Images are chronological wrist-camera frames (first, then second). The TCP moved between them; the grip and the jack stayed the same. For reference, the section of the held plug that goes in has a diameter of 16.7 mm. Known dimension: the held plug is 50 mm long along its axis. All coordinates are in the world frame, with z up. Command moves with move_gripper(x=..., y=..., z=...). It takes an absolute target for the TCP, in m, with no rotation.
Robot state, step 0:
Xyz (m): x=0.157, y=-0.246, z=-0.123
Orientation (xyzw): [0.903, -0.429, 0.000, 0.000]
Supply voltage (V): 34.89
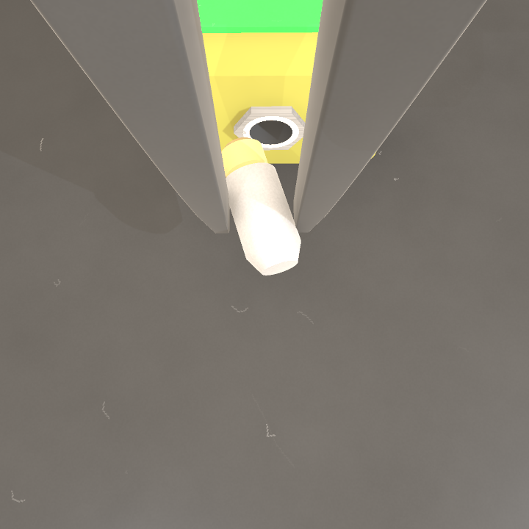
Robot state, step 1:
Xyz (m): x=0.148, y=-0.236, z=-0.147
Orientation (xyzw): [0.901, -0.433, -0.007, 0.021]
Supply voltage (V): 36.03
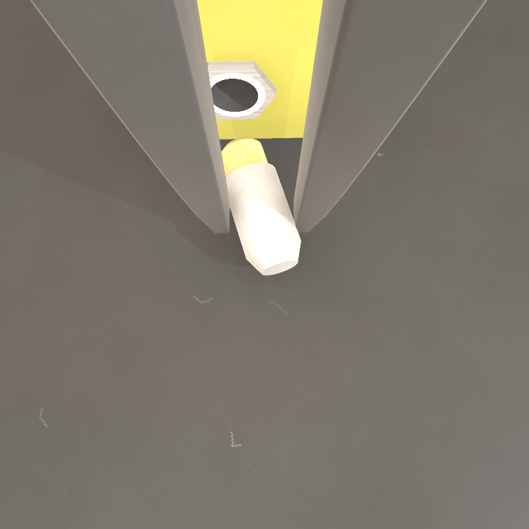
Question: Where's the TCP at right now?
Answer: x=0.148, y=-0.236, z=-0.147
